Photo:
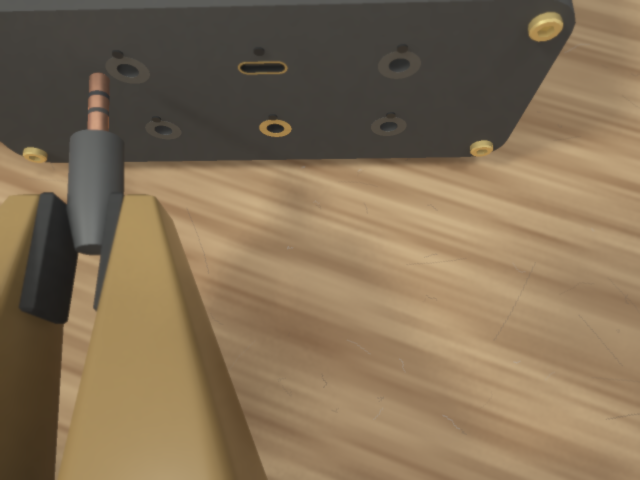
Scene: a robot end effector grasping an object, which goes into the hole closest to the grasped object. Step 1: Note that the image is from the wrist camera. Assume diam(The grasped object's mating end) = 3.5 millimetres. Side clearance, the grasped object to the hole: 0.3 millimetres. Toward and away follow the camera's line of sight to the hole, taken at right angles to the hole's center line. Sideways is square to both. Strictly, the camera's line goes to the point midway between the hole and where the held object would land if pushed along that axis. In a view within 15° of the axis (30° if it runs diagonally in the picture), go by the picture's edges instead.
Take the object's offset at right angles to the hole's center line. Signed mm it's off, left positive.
4.7 mm

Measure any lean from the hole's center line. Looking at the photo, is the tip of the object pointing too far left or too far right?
It's pointing too far left.

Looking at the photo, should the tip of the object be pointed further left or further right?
It should be pointed further right.

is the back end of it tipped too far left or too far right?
right
